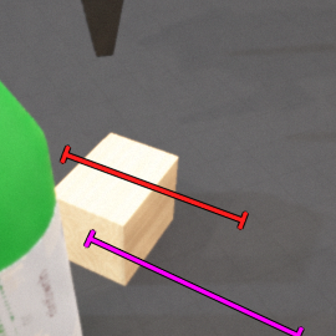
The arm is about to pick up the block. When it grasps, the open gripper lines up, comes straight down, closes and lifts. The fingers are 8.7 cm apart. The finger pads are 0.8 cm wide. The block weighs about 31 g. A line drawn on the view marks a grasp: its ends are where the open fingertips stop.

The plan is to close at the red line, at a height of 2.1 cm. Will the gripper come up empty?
No
